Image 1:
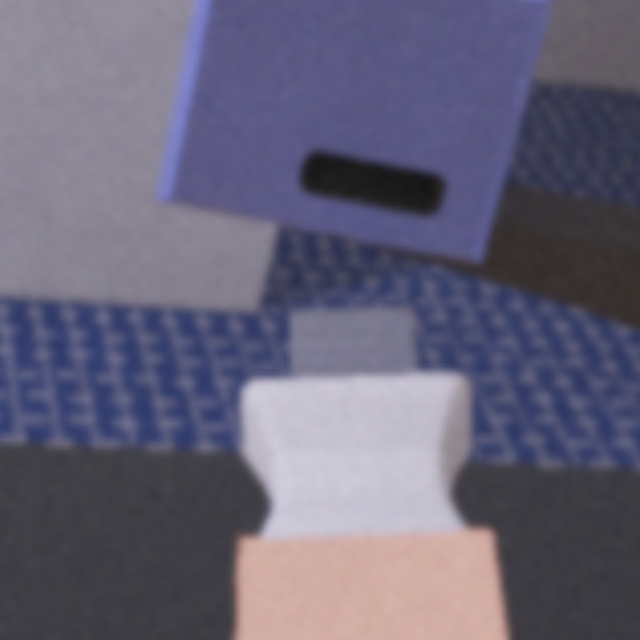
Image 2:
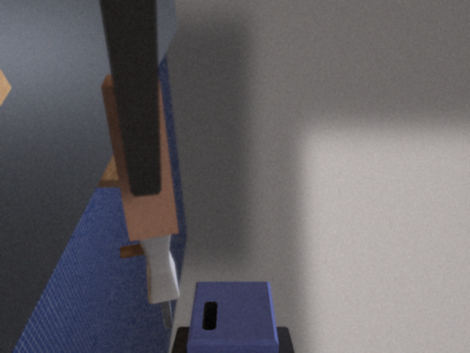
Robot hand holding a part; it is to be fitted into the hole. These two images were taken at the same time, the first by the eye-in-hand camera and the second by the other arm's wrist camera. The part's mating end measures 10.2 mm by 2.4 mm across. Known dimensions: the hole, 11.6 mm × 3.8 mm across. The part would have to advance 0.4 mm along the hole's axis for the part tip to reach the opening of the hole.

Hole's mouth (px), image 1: (372, 184)
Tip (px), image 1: (351, 320)
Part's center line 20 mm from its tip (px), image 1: (360, 473)
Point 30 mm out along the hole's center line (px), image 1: (375, 390)
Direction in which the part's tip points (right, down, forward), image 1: [-0.02, -0.42, 0.91]
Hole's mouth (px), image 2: (210, 315)
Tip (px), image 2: (167, 316)
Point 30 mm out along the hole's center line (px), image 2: (207, 228)
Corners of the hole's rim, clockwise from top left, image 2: (205, 302), (217, 302), (215, 329), (202, 329)
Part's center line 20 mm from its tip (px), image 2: (159, 262)
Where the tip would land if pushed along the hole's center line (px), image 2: (167, 317)
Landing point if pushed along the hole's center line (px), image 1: (351, 317)
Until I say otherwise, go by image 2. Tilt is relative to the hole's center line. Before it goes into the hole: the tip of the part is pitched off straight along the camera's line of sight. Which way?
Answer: Away from the lens
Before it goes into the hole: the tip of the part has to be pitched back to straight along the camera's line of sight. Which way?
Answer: Toward the lens
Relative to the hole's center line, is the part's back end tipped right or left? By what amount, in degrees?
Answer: Left, 3°
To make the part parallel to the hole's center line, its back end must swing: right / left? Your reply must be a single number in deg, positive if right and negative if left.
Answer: +3
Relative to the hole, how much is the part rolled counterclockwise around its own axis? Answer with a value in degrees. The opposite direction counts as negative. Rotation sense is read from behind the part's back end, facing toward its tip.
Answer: +14
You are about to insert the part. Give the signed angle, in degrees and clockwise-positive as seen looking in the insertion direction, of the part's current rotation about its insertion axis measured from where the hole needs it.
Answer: -14°
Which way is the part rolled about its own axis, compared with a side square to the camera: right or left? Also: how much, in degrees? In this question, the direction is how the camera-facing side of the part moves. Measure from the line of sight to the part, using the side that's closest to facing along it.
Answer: Left, 2°
